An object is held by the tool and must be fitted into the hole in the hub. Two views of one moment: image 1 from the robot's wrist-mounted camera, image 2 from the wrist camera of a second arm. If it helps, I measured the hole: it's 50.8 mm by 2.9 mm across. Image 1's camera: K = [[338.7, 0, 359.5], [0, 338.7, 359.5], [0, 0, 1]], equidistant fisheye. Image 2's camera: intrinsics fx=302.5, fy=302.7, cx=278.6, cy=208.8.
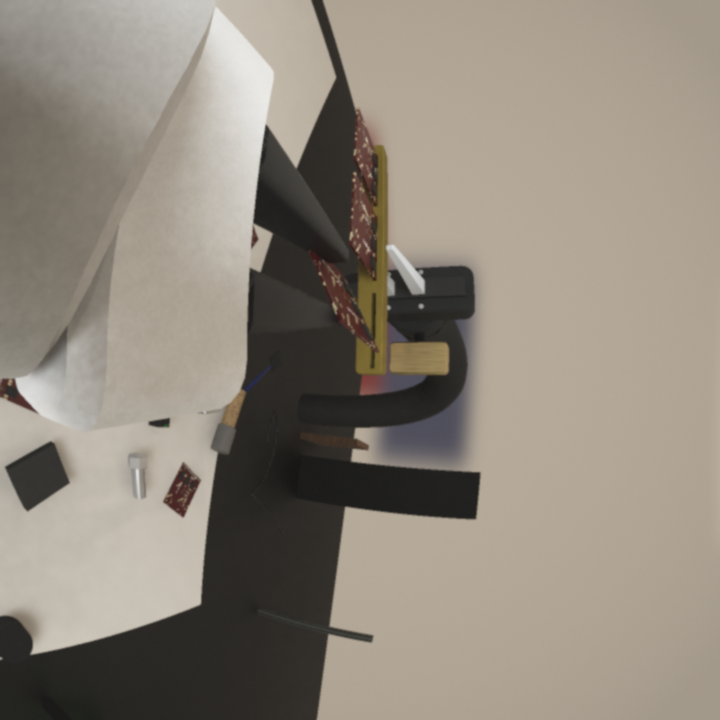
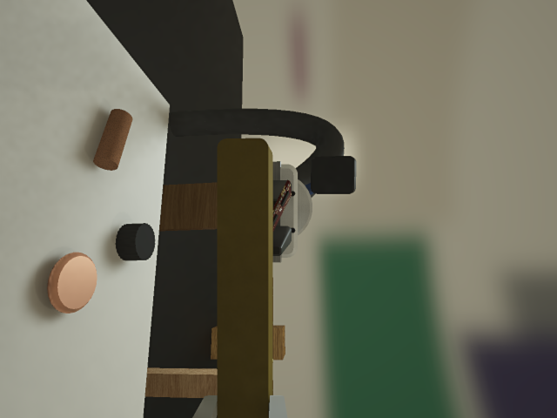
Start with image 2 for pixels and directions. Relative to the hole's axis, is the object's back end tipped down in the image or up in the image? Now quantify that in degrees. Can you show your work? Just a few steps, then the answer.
Leading end at (266, 224)
50 mm back along its center line: (273, 225)
If it were straight, that would be at (275, 220)
The difference has a component of 5.2 px down in the image
At about 1.51 px/mm, that's 5.2 / 1.51 = 3.4 mm
Its back end leans asin(3.4 / 50) = 4° that way, so its leading end points up in the image
Final answer: down, 4 degrees
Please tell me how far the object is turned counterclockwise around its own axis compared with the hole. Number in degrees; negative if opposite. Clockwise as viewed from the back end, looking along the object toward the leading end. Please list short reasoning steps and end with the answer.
Across its leading end, its midline runs from (244, 268) to (288, 181)
Matched to the hole, that would run from (266, 273) to (266, 176)
So it's rolled about 27° counterclockwise
Final answer: 27
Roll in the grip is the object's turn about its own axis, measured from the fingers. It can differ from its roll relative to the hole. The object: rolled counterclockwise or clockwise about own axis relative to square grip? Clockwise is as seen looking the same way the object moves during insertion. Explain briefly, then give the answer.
Across its leading end, its midline runs from (244, 268) to (288, 181)
Square in the fingers, that would run from (266, 273) to (266, 176)
So it's rolled about 27° counterclockwise
Final answer: counterclockwise
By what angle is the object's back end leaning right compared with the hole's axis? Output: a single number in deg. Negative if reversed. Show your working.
Leading end at (266, 224)
50 mm back along its center line: (273, 225)
If it were straight, that would be at (275, 220)
The difference has a component of 1.9 px left
At about 1.5 px/mm, that's 1.9 / 1.5 = 1.3 mm
Its back end leans asin(1.3 / 50) = 1° that way, so its leading end points right
Final answer: -1
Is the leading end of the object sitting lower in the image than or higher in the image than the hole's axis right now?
lower
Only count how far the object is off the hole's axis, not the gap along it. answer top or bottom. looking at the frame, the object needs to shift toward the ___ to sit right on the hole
top
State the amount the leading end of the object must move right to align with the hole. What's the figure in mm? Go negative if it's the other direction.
0.1
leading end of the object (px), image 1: (361, 314)
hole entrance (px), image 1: (373, 329)
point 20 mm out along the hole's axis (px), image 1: (365, 323)
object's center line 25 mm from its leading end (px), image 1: (347, 300)
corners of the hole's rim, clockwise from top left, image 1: (371, 293), (376, 292), (374, 368), (370, 368)
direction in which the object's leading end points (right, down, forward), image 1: [0.28, 0.17, 0.95]
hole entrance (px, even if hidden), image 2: (257, 221)
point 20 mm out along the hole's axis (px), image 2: (263, 219)
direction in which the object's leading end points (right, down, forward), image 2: [-0.05, -0.07, -1.00]
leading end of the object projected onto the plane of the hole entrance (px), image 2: (256, 228)
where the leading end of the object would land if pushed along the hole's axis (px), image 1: (373, 325)
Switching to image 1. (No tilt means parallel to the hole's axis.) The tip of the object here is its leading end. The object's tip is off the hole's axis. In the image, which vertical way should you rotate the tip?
Up
